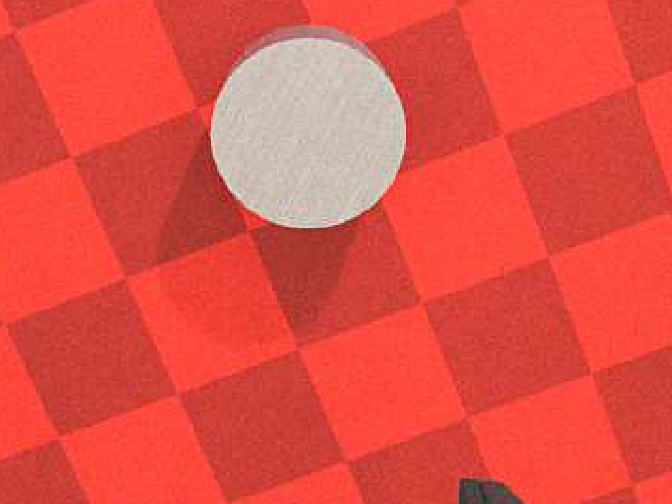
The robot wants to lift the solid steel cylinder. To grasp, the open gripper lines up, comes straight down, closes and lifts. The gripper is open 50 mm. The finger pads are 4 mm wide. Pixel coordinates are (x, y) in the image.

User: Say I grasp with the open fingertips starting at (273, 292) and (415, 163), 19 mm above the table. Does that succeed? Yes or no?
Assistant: No
